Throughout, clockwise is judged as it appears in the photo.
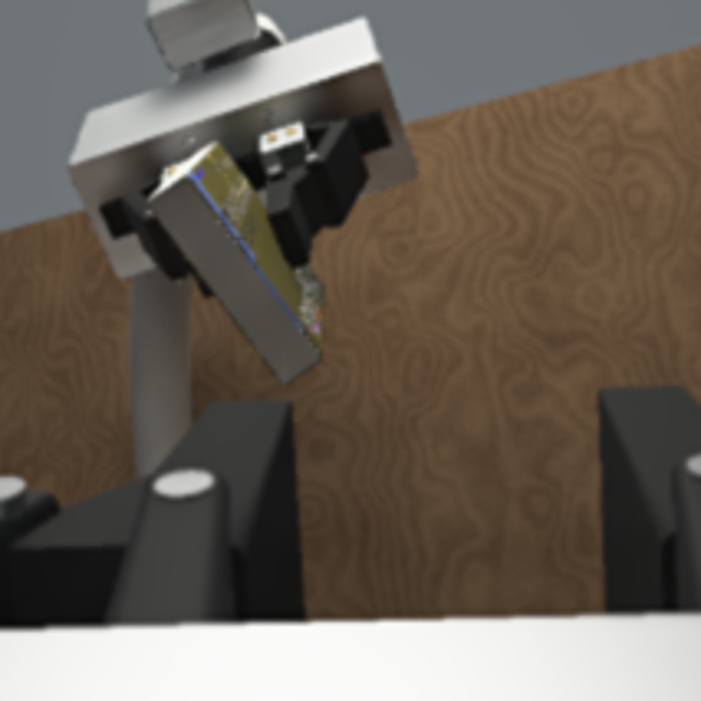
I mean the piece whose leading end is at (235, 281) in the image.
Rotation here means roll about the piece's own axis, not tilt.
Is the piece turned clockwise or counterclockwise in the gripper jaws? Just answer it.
counterclockwise
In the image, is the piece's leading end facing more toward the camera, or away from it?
toward
